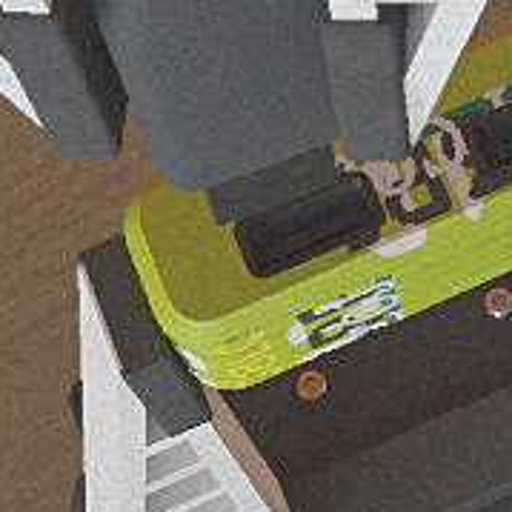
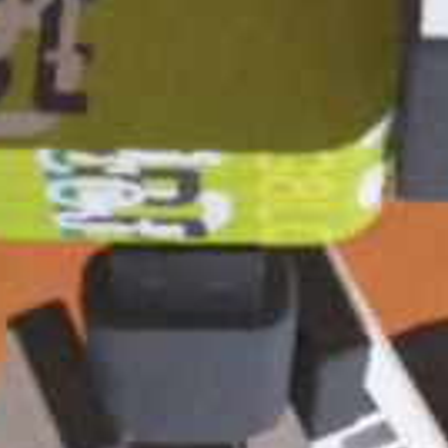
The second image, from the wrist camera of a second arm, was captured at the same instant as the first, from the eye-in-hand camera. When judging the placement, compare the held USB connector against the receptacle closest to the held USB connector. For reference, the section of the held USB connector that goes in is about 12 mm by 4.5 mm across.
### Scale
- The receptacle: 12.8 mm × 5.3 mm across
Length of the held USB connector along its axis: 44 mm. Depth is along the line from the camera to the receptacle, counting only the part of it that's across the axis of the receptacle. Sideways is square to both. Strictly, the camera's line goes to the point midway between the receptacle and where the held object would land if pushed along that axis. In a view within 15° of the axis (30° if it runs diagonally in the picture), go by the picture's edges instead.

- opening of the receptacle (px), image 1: (309, 223)
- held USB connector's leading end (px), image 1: (271, 185)
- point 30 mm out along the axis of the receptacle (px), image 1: (259, 90)
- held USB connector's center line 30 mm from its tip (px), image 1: (226, 25)
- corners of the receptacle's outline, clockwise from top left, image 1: (240, 227), (358, 176), (378, 220), (259, 272)
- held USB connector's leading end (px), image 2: (186, 228)
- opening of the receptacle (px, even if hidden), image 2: (148, 159)
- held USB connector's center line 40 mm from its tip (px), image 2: (191, 399)
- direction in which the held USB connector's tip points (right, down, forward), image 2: [0.01, -0.45, -0.89]
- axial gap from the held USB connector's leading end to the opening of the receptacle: 0.0119 m
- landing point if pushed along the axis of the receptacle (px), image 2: (176, 160)
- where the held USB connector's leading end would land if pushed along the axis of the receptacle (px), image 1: (290, 232)
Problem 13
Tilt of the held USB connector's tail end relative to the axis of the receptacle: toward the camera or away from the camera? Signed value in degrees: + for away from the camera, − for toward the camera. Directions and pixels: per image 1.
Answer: 0
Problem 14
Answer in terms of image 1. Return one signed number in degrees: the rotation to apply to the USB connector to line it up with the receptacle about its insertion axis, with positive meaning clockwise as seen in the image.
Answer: -2
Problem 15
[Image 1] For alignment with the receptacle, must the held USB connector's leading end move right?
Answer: yes
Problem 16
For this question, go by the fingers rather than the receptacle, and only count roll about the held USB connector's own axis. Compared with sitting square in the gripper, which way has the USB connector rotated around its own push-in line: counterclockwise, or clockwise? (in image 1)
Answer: It has rotated counterclockwise, by 24 degrees.
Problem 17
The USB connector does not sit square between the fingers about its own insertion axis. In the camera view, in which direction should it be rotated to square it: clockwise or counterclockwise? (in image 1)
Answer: Clockwise
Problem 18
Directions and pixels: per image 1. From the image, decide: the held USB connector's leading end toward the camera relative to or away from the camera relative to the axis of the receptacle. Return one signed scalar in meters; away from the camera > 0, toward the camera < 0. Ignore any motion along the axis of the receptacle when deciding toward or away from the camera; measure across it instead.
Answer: -0.0001
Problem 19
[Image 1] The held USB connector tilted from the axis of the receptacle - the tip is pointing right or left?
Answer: left
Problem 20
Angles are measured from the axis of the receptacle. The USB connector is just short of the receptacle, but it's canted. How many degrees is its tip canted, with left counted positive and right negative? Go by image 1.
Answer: +3°
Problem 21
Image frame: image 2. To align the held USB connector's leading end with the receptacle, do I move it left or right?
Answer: left
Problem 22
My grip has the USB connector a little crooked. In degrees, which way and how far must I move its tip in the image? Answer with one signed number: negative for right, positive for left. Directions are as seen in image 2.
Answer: 3°
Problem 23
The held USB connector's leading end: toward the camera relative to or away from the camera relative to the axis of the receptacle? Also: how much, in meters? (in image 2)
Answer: toward, 0.0004 m
